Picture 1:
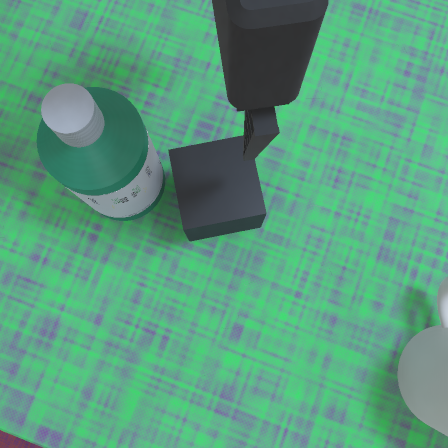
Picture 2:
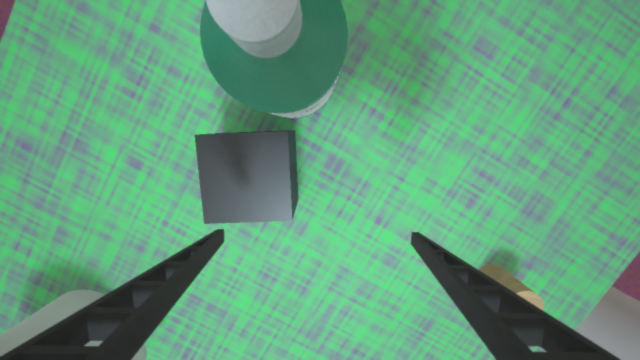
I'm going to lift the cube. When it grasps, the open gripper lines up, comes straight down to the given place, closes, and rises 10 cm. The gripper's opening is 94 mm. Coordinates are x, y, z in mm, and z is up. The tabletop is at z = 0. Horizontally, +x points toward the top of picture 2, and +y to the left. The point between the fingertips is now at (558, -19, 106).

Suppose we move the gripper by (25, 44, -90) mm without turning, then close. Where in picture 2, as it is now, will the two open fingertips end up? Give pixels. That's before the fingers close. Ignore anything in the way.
(203, 163) and (322, 164)

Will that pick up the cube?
Yes

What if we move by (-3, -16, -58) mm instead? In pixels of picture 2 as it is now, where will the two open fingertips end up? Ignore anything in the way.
(274, 208) and (408, 210)

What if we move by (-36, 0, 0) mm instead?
(228, 300) and (407, 302)

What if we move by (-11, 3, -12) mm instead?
(227, 246) and (398, 249)

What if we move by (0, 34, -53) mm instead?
(198, 207) and (337, 209)

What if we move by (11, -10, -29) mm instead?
(256, 200) and (414, 202)

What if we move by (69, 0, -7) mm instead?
(220, 93) and (414, 97)

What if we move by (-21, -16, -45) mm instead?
(272, 240) and (413, 242)

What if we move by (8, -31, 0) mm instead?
(285, 219) and (473, 222)
